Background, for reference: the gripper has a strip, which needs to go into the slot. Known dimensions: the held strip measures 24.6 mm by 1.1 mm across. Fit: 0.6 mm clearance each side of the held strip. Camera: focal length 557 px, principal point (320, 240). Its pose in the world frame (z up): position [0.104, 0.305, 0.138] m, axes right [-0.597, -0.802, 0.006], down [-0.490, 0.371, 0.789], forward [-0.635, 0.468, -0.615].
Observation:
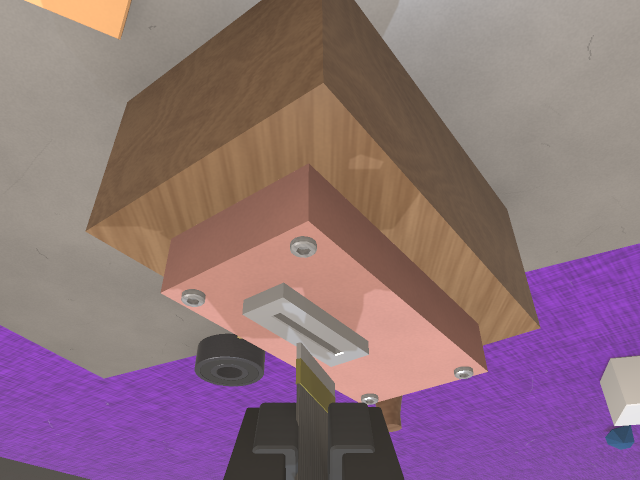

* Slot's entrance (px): (309, 335)
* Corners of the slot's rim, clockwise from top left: (272, 316), (280, 313), (342, 353), (335, 355)
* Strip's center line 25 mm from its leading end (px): (317, 469)
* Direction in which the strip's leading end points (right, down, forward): [-0.01, -0.79, 0.61]
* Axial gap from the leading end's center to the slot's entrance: 6.5 mm
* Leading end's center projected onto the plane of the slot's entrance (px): (316, 340)
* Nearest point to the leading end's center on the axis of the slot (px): (309, 359)
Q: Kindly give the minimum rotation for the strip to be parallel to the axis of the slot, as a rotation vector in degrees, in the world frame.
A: [0, 0, 0]
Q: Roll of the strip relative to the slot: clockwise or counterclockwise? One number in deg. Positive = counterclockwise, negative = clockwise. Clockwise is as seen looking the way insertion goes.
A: -17
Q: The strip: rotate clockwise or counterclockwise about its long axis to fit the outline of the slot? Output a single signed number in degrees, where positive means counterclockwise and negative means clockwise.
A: 17
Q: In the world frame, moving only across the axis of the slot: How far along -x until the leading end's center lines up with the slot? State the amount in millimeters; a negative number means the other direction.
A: -3.3
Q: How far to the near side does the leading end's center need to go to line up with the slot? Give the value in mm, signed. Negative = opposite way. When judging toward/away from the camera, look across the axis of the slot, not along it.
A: 2.7
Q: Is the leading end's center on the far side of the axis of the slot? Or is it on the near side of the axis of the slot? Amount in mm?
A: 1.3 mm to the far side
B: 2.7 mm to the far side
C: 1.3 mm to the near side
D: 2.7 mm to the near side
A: B
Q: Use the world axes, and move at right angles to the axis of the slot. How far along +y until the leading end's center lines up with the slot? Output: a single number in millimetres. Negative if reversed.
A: -0.1
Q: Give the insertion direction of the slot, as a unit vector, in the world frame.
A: [0.00, 0.00, -1.00]
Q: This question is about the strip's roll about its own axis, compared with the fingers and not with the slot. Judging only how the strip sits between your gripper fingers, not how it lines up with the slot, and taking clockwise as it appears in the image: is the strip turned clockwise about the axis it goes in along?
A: No
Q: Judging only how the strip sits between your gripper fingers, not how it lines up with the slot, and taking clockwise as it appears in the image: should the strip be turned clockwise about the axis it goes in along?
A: Yes
